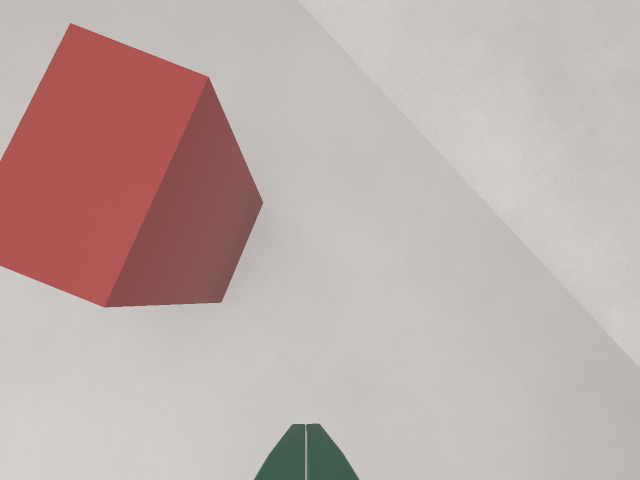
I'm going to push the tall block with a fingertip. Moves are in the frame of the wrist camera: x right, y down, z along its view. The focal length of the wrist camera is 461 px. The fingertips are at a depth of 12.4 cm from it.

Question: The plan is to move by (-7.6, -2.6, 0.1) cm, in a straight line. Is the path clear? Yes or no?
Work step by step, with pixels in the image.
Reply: Path of the gripper's tip: (305, 436) to (26, 338)
Height above the table: 1.4 cm to 1.4 cm
Nothing is in the way.
Answer: Yes

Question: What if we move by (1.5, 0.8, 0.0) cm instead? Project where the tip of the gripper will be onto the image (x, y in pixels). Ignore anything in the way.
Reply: (362, 467)

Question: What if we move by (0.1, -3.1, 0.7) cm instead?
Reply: (310, 318)
